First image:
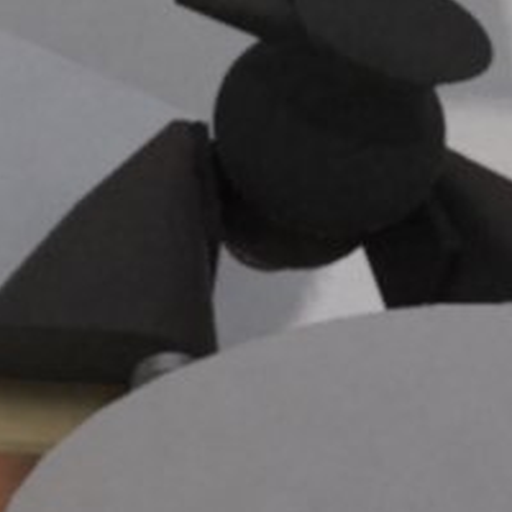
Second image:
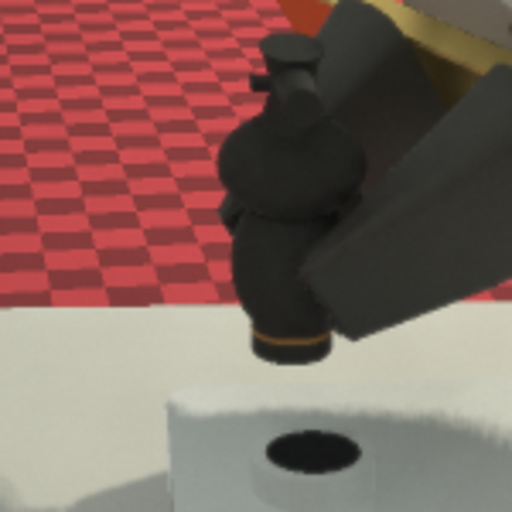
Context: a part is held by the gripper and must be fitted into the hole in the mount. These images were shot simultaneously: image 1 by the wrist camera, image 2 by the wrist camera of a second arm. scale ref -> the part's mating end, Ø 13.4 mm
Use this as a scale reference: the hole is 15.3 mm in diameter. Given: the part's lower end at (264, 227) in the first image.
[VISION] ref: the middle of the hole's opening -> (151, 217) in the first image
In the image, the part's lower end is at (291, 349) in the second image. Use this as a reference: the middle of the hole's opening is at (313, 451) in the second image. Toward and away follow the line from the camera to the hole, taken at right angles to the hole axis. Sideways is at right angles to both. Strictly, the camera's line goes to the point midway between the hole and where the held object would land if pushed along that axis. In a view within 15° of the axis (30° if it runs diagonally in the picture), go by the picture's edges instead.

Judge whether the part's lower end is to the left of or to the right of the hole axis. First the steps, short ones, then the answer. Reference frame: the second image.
Tip at (291, 349), hole at (313, 451)
Gap along the axis ≈ 10.8 mm
Pushed straight in, it lands at (291, 409)
Its miss has a component of 21.8 px left
Scale that way ≈ 6.16 px/mm
Offset = 21.8 / 6.16 = 3.5 mm
Final answer: Left

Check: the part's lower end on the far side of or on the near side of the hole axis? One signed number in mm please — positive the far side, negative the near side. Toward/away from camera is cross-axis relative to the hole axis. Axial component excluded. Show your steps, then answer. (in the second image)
The second image: tip at (291, 349), hole at (313, 451)
The first image: tip at (264, 227), hole at (151, 217)
Let g be the gap along the axis, d the offset away from the second image's camera, and s the offset to the right in the second image
s ≈ -3.5 mm
In the second image it looks 16.6 mm out along the axis: 0.89 g + 0.45 d = 16.6
In the first image it looks 15.7 mm across the axis (right is positive): 0.93 d - 0.36 s = 15.7
Solving: g = 10.8 mm, d = 15.5 mm
Final answer: 15.5

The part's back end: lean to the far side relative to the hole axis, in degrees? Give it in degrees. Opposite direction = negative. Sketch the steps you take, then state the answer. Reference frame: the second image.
Tip at (291, 349)
30 mm back along its center line: (291, 169)
If it were straight, that would be at (291, 169)
The difference has a component of 0.0 px to the near side
At about 2.1 px/mm, that's 0.0 / 2.1 = 0.0 mm
Its back end leans asin(0.0 / 30) = 0° that way
Final answer: 0
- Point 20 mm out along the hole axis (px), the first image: (162, 164)
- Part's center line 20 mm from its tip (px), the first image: (300, 168)
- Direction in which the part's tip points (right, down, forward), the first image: [-0.01, 0.40, 0.92]
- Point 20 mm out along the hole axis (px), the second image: (314, 335)
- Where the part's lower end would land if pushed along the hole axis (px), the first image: (250, 251)
